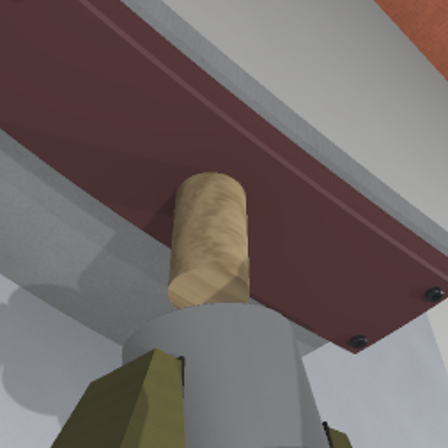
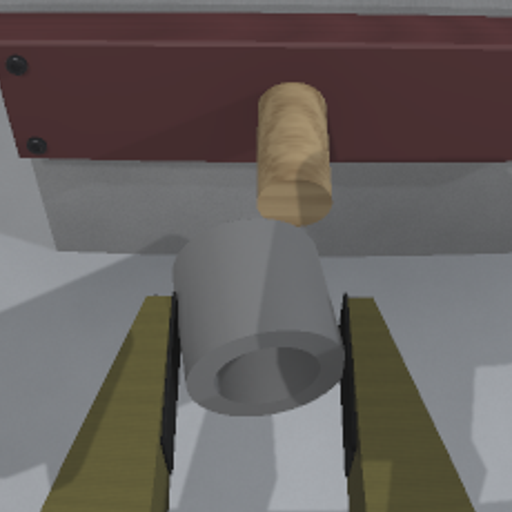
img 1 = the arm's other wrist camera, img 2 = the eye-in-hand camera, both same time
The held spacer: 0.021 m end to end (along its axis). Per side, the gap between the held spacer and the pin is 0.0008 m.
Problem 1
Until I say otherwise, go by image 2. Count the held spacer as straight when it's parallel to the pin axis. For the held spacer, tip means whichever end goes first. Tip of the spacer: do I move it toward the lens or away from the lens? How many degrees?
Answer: Toward the lens, 4°

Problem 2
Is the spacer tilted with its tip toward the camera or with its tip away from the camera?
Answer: It's tilted 4° with its tip away from the camera.

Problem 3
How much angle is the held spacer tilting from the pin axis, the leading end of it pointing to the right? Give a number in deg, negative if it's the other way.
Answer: -10

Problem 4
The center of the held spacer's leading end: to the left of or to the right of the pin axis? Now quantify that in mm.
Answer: Left, 8.5 mm

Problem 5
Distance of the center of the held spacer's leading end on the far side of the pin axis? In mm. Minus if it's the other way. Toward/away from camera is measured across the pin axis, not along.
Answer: -9.8

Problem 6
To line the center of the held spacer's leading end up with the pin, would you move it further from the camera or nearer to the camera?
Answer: Further
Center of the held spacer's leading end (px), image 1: [208, 348]
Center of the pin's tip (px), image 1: [208, 294]
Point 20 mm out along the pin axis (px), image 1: [206, 389]
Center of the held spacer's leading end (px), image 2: [245, 266]
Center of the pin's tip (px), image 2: [294, 203]
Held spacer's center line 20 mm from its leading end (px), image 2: [266, 370]
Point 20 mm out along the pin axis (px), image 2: [296, 294]
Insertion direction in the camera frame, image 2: [0.00, -0.66, 0.75]
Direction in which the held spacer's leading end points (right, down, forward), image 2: [-0.17, -0.60, 0.78]
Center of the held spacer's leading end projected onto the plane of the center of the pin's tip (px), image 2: [247, 169]
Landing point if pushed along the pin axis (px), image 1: [210, 244]

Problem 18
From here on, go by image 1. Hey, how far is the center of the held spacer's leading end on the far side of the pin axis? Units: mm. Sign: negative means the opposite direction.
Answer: -12.9

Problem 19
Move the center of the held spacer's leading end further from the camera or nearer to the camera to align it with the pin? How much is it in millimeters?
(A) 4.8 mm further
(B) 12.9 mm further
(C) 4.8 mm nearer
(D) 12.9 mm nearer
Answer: B
